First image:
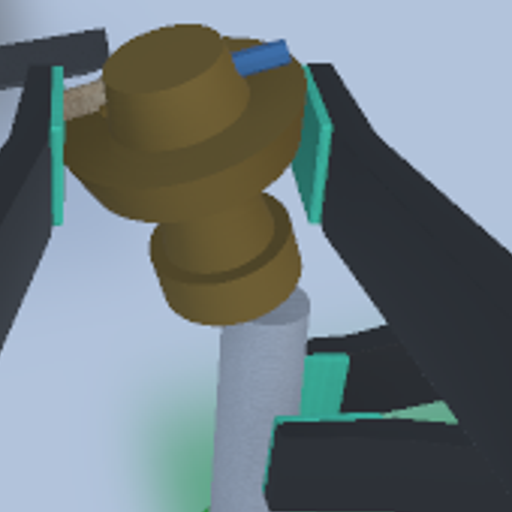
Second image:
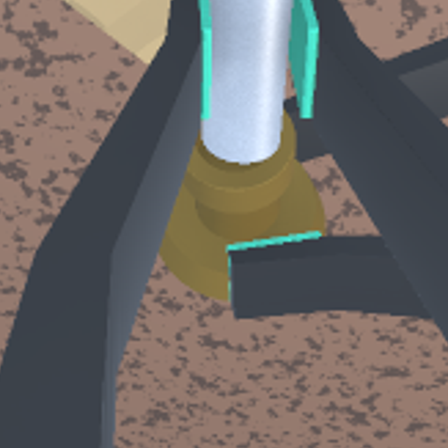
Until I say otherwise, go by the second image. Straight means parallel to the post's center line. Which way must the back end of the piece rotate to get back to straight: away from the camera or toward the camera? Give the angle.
Toward the camera, 19°
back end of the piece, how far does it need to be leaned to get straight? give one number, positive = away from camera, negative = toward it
-19°
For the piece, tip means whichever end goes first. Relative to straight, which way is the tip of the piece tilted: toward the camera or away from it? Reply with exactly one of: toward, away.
toward
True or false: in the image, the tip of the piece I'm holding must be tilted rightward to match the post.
True
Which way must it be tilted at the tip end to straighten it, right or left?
right
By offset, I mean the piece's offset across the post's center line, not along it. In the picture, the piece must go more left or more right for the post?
More right
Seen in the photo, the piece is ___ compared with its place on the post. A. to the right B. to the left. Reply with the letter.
B
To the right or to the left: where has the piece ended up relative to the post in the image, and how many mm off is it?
To the left, 1 mm
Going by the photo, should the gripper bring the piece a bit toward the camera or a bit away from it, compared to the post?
A bit toward the camera, 7 mm.
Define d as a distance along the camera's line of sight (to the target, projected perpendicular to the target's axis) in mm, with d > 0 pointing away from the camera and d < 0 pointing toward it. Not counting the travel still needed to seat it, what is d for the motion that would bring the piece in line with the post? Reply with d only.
-7
